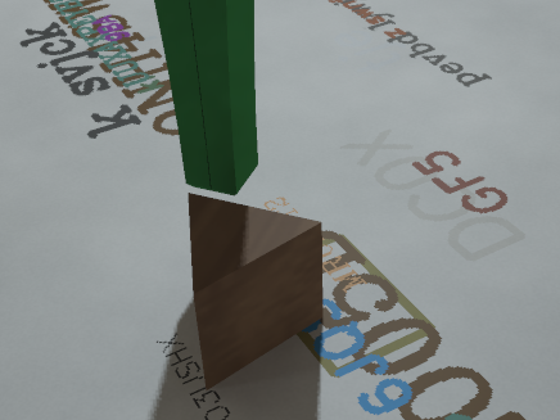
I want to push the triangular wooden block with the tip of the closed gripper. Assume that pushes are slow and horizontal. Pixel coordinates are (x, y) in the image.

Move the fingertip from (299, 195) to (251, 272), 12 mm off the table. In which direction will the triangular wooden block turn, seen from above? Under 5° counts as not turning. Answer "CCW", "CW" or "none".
none
